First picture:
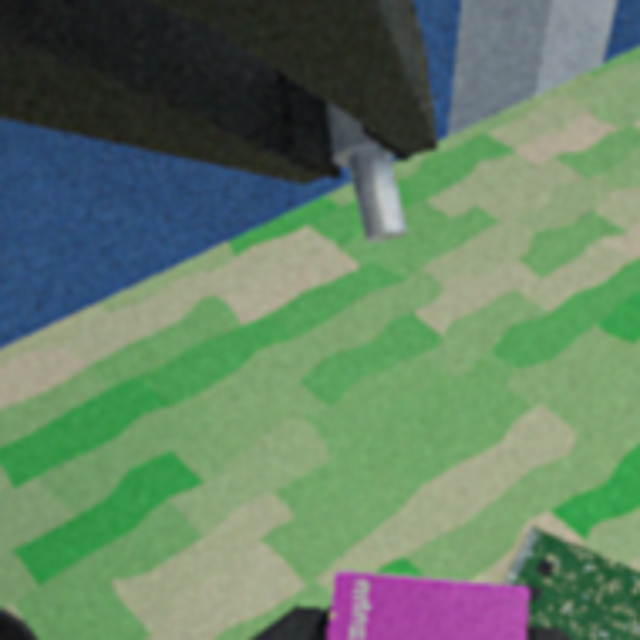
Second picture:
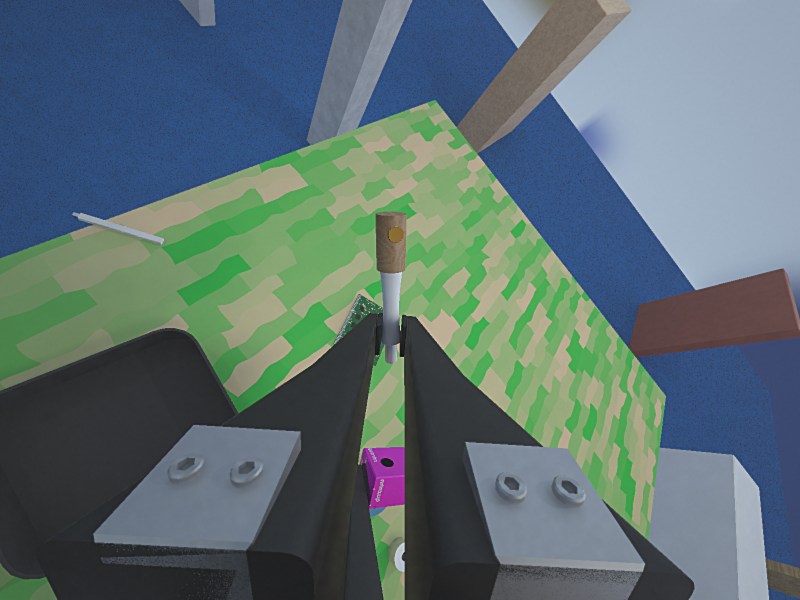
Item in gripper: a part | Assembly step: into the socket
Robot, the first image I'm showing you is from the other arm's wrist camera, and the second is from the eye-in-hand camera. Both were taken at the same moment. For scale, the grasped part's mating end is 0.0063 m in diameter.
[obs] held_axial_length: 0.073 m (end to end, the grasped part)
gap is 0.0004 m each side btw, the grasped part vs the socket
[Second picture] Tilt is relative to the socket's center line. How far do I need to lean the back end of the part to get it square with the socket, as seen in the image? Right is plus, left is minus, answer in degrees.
10°

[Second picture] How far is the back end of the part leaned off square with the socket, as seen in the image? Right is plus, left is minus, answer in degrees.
-10°

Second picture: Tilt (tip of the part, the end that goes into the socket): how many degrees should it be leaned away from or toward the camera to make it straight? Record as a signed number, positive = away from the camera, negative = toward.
-21°

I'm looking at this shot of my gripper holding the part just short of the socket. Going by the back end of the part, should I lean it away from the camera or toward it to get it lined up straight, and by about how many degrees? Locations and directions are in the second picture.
Away from the camera, 21°

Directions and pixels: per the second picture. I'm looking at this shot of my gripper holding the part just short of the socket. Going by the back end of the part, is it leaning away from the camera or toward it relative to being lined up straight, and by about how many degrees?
Toward the camera, 21°

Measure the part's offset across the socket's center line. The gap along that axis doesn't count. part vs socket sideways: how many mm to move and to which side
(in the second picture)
10 mm, right

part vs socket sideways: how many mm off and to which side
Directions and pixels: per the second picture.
10 mm, left

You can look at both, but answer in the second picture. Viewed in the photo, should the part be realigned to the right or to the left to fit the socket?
Right
